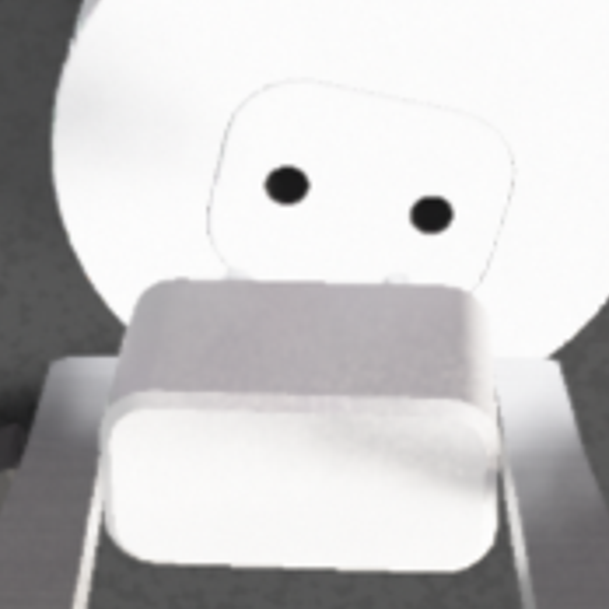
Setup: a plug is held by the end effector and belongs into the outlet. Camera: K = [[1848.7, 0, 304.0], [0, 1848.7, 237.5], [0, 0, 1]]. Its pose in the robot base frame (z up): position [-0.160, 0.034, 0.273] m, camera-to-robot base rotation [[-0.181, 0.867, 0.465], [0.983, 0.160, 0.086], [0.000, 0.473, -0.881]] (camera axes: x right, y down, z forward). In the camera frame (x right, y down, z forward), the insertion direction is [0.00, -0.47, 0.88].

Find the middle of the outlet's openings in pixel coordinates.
(359, 200)
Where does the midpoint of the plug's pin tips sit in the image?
(317, 283)
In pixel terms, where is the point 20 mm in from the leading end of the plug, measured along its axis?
(308, 373)
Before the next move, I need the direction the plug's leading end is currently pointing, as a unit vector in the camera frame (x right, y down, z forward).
[0.05, -0.46, 0.89]
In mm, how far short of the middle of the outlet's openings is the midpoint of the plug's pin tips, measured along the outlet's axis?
20.8 mm
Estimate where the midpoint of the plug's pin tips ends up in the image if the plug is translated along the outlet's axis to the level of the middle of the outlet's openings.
(316, 203)
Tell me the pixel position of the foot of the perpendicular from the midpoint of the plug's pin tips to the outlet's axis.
(364, 280)
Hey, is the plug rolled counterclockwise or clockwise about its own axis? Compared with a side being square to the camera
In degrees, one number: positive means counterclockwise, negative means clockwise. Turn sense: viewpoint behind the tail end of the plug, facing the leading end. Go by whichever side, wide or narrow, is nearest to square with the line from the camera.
5
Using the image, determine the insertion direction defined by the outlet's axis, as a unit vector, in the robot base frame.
[0.00, 0.00, -1.00]
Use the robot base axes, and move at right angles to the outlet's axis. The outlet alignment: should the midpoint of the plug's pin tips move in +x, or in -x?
-x
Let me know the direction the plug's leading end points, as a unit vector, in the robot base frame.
[0.00, 0.05, -1.00]
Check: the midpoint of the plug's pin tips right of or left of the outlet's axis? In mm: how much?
5.5 mm left
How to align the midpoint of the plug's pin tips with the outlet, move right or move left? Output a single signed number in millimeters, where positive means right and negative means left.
5.5
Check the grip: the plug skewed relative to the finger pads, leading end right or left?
Right
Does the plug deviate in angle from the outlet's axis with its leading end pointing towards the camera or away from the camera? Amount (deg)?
1° away
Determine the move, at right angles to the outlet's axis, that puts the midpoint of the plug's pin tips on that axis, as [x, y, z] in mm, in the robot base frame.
[-1.4, 5.3, 0.0]
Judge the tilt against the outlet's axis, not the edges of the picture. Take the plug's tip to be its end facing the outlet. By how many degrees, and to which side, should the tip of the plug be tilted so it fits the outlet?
3° to the left
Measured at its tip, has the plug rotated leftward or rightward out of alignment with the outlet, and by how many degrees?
Rightward, 3°
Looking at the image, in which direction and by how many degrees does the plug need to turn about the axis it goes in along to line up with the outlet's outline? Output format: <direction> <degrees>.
clockwise 13
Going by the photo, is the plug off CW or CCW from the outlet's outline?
It's off 13° CCW.
